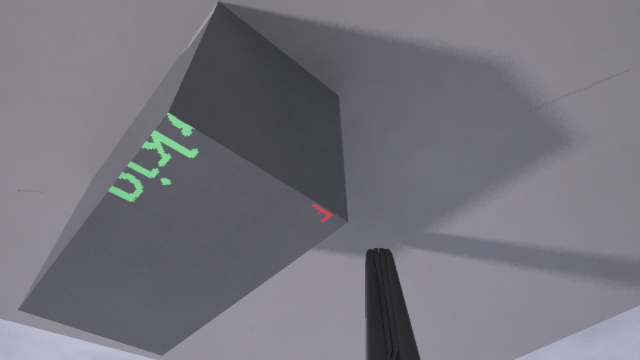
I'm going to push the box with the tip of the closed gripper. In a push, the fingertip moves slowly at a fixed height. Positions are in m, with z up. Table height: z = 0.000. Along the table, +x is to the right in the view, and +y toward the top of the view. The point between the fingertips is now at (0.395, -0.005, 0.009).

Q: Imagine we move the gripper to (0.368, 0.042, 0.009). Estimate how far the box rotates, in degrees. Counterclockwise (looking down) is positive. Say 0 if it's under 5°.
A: 24
